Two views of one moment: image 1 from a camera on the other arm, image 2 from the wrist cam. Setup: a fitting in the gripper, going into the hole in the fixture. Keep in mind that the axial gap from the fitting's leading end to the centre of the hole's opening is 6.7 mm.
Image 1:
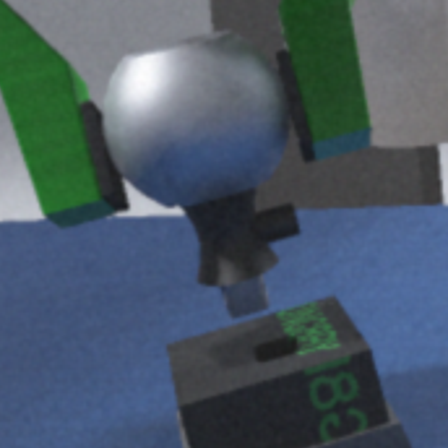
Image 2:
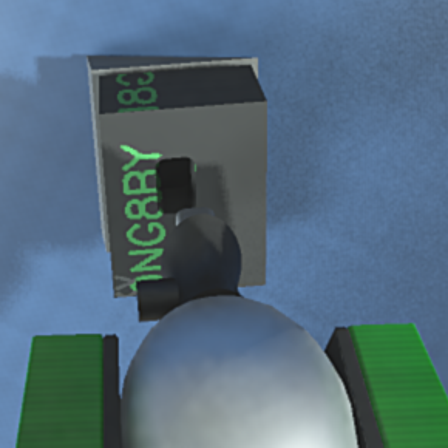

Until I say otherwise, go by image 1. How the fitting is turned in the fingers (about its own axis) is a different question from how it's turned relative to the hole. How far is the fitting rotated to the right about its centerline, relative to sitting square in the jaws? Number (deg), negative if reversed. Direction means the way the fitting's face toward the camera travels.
4
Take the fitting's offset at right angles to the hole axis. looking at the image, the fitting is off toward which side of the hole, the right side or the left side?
the left side
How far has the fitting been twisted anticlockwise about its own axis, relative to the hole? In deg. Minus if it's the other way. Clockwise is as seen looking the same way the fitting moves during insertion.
0
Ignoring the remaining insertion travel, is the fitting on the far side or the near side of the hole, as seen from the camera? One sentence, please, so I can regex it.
It is on the far side.
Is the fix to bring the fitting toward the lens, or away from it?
Toward the lens, 4.2 mm.
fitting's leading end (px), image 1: [248, 307]
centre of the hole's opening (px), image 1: [276, 349]
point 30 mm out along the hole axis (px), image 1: [226, 164]
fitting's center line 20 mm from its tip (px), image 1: [215, 185]
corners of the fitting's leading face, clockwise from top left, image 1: [226, 305], [264, 294], [271, 308], [231, 320]
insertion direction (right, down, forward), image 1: [0.24, 0.96, 0.13]
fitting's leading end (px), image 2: [195, 234]
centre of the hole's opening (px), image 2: [176, 186]
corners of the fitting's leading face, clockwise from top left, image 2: [176, 209], [213, 206], [214, 257], [178, 260]
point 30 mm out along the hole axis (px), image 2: [203, 351]
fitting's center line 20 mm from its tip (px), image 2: [217, 349]
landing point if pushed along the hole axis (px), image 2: [189, 204]
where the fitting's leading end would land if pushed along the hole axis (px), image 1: [259, 347]
